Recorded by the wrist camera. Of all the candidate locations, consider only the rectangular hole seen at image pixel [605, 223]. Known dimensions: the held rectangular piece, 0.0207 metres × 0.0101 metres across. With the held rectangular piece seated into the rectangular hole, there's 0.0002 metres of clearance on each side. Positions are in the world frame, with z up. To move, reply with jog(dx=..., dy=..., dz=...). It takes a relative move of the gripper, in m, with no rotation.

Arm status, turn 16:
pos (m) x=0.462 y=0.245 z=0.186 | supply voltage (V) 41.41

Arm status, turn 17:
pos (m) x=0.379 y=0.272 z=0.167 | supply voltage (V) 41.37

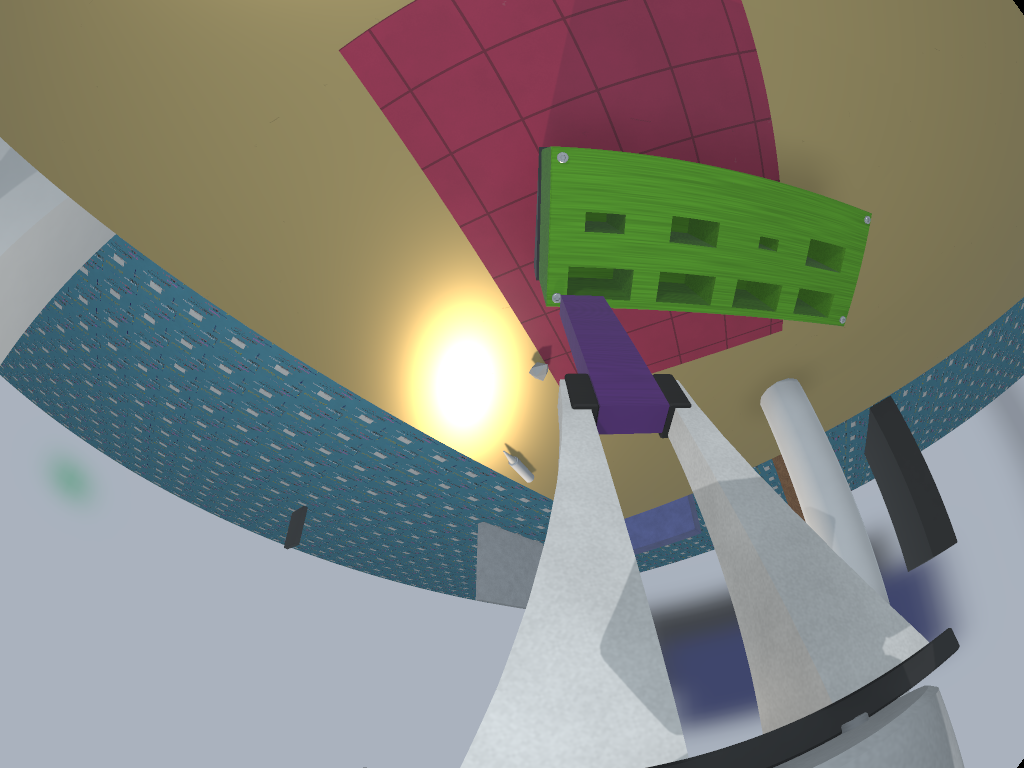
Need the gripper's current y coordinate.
0.272 m
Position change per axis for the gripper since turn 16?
x=-0.083 y=0.027 z=-0.019
